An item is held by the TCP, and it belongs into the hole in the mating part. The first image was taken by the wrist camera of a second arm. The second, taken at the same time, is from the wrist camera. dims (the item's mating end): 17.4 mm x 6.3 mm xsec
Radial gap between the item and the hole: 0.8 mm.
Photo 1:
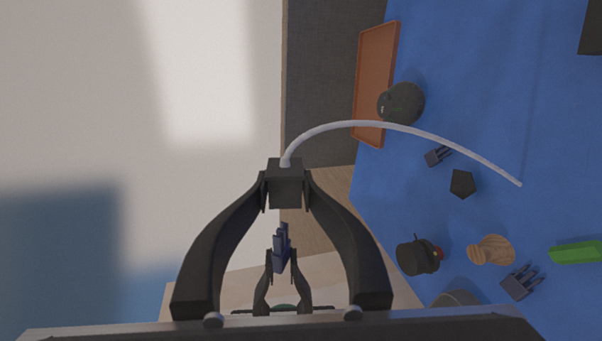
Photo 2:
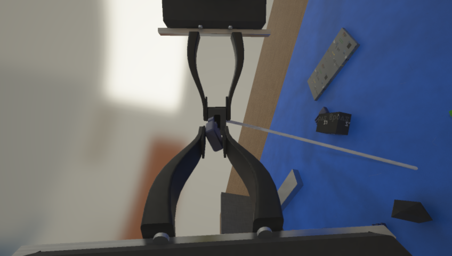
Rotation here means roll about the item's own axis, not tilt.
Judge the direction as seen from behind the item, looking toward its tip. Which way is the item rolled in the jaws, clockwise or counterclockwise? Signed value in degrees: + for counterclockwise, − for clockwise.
24

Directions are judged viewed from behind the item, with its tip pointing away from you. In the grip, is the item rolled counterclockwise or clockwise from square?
Counterclockwise
